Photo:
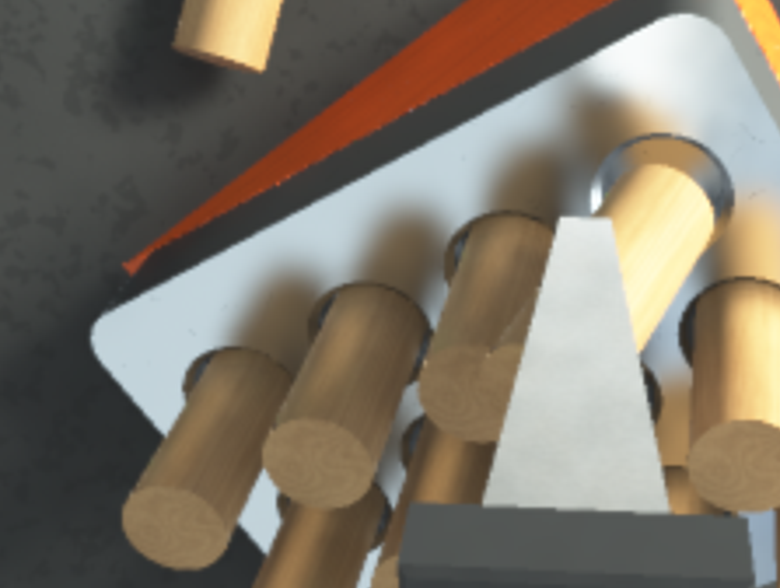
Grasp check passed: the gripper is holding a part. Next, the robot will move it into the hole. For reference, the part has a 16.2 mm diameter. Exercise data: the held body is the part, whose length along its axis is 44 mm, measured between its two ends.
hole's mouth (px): (662, 198)
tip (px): (661, 211)
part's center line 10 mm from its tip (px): (636, 249)
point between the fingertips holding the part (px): (582, 300)
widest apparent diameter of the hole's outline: 124 px
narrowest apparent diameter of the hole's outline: 110 px
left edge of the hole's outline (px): (601, 192)
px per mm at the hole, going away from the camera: 6.0
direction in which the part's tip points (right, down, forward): [0.41, -0.58, 0.70]
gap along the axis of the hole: 4 mm
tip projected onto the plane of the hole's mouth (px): (662, 199)
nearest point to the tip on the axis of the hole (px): (661, 211)
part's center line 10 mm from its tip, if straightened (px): (658, 243)

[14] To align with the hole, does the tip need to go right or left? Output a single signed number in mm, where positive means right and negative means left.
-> 0

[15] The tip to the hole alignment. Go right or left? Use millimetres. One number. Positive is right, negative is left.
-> 0

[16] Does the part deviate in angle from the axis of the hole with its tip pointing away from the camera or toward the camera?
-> toward

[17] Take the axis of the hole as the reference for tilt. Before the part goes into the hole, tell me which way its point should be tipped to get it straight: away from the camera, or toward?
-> Away

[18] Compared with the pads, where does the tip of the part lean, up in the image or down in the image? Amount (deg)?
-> up, 8 deg

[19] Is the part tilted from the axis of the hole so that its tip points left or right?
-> right
